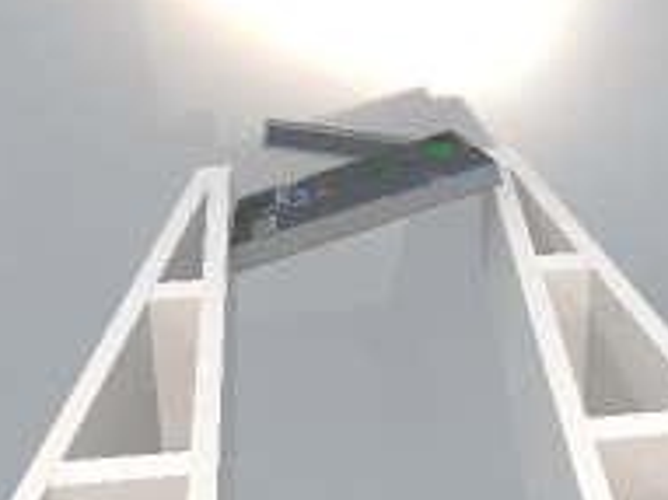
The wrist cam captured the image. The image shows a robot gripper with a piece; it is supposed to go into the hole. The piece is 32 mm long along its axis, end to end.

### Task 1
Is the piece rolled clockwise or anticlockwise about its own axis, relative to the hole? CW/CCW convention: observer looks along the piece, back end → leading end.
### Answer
Anticlockwise

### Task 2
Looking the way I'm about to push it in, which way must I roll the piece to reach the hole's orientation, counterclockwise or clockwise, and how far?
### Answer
Clockwise, 25°.

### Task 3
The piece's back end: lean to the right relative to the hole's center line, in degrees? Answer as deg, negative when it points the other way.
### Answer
1

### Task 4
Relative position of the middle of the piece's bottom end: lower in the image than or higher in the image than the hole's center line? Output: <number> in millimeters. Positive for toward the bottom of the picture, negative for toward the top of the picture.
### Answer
2.1

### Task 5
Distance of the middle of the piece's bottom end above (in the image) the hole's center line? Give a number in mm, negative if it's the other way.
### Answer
-2.1

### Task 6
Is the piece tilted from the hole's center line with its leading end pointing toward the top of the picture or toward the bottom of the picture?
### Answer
Down

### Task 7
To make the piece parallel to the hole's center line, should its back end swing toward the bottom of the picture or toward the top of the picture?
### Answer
Down

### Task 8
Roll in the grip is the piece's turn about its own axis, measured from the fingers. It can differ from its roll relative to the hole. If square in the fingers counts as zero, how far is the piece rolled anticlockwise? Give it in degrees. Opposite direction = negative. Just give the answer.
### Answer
14
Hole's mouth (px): [378, 149]
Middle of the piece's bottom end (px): [347, 173]
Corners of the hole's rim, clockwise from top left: [269, 122], [489, 153], [486, 176], [266, 145]
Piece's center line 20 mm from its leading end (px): [358, 197]

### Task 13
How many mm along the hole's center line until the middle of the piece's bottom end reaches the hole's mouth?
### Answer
Hard to tell from nearly end-on: roughly 0 to 7 mm. A side view would settle it.
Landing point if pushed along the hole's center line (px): [347, 169]
